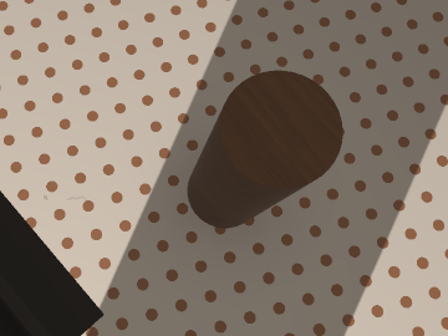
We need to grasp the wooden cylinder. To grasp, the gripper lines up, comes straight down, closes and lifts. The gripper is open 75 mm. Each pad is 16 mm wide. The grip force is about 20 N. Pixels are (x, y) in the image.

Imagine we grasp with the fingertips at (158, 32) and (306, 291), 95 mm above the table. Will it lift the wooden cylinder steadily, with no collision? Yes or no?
No
